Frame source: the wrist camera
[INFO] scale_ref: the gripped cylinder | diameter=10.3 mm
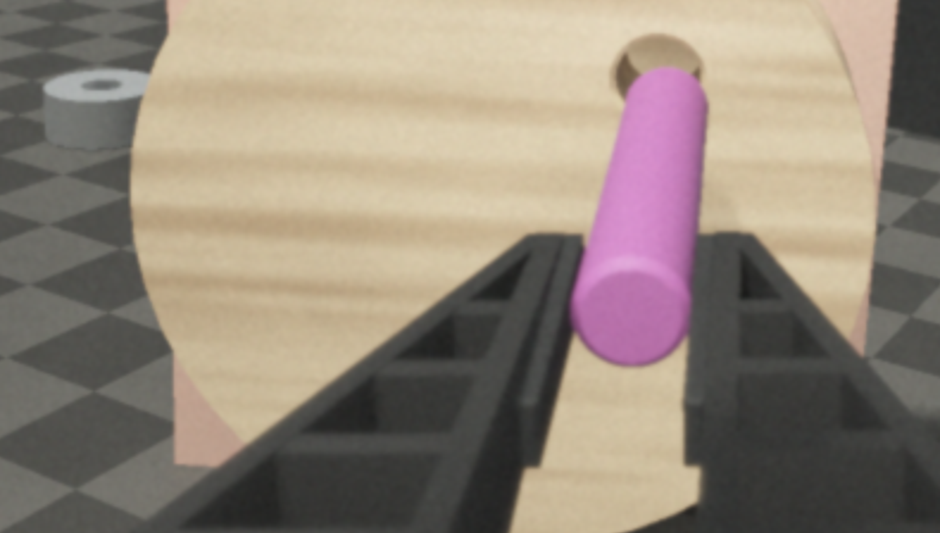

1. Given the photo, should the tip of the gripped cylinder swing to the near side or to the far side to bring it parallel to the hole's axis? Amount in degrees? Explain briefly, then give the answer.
If it were straight, the gripped cylinder would be seen about 18° from end-on
It's seen about 18° from end-on
Its tail end leans 18 - 18 = 0°
Final answer: 0°

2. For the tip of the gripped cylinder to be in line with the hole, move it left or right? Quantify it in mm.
Left, 1.7 mm

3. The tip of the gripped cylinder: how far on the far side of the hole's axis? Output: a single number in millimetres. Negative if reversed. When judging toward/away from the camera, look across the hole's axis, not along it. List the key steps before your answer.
Tip at (667, 106), hole at (658, 80)
Gap along the axis ≈ 3.1 mm
Pushed straight in, it lands at (668, 98)
Its miss has a component of 15.8 px to the far side
Scale that way ≈ 7.64 px/mm
Offset = 15.8 / 7.64 = 2.1 mm
Final answer: 2.1

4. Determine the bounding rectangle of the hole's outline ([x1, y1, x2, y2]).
[615, 39, 701, 121]

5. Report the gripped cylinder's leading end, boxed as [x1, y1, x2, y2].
[632, 72, 701, 138]

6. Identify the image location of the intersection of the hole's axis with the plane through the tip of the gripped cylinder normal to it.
(656, 87)
